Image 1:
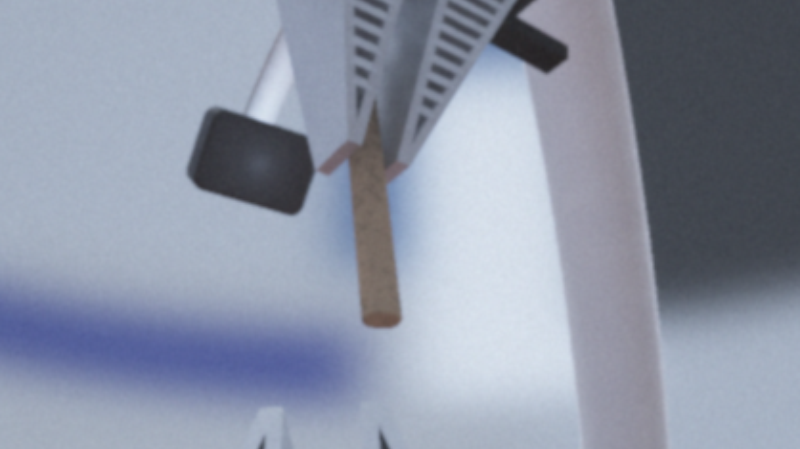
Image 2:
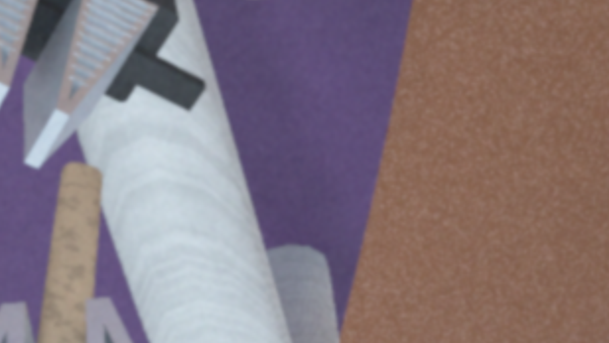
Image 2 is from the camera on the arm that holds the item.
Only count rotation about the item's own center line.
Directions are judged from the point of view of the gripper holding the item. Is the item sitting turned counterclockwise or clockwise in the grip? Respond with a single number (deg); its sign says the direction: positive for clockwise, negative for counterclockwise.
17

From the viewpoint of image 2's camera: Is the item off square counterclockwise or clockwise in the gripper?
clockwise

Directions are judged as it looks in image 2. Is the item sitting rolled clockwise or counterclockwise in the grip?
clockwise

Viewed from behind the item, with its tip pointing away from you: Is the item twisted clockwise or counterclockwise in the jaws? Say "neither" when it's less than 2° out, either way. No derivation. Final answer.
clockwise
